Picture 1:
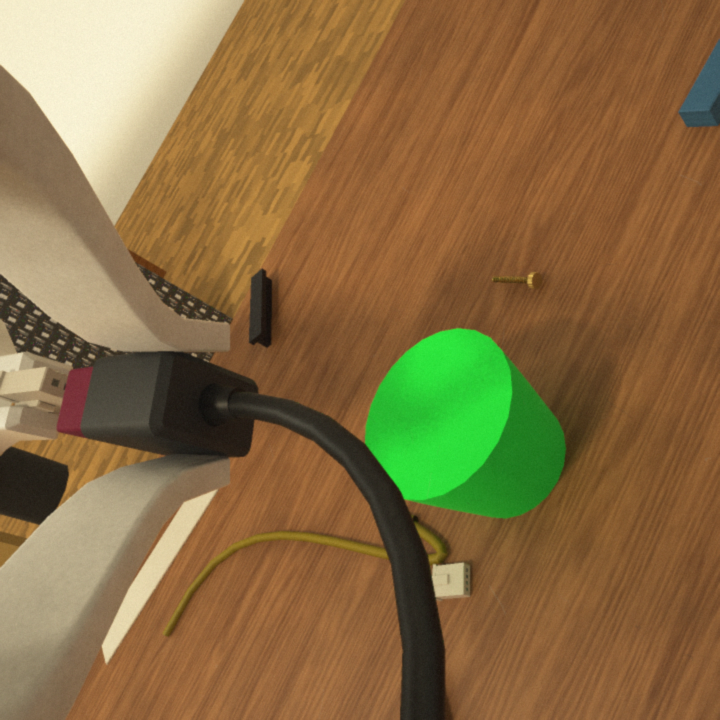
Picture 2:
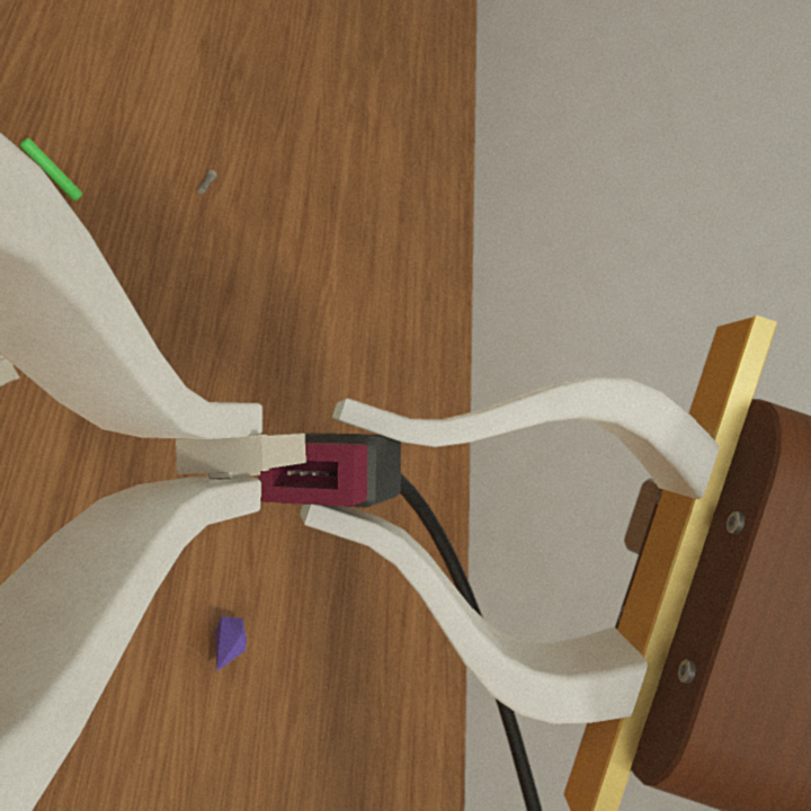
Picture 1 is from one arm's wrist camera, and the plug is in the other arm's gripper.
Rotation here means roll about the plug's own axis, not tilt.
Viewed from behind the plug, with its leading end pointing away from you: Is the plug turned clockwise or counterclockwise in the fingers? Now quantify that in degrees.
4° counterclockwise
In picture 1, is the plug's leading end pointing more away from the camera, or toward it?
Toward
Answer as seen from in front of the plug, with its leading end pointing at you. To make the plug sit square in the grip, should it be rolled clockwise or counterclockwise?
Counterclockwise
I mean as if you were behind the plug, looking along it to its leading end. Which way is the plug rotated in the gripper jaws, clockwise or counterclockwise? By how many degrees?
4° counterclockwise
